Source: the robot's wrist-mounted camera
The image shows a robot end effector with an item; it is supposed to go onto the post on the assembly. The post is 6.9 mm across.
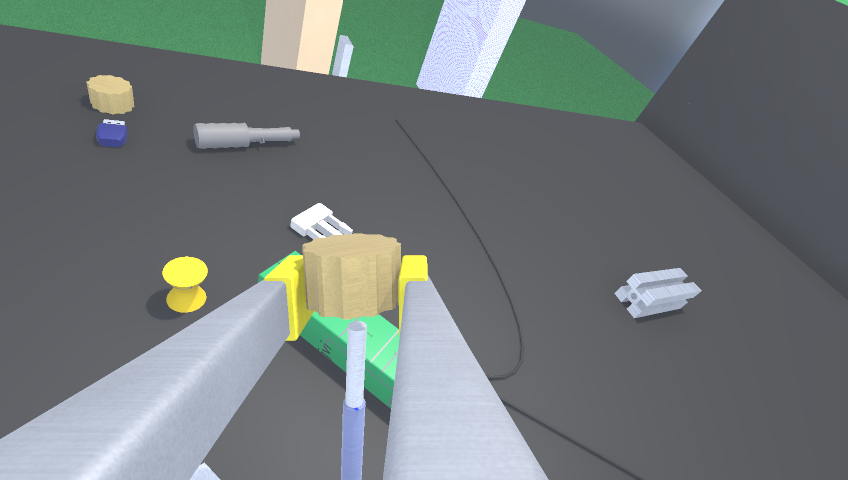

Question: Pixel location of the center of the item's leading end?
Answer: (354, 299)
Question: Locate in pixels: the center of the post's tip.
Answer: (357, 325)
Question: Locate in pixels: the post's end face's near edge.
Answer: (357, 331)
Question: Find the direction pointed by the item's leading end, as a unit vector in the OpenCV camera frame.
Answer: [0.00, 0.97, 0.24]
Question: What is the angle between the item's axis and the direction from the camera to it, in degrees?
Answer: 69°
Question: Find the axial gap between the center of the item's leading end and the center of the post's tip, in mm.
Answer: 16.8 mm
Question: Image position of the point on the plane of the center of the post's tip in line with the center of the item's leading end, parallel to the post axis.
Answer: (352, 342)
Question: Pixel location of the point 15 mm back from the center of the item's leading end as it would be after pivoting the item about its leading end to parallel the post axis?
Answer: (355, 257)
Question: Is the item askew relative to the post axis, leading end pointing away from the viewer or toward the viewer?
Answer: Toward
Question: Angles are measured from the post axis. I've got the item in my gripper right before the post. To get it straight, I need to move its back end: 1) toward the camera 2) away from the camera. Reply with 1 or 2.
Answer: 1
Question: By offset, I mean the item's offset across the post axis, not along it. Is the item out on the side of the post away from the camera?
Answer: No
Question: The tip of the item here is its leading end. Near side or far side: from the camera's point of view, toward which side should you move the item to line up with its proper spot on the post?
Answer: Far side
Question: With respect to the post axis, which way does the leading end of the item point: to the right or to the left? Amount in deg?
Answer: Right, 4°
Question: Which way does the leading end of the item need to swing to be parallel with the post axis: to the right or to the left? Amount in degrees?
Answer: Left, 4°
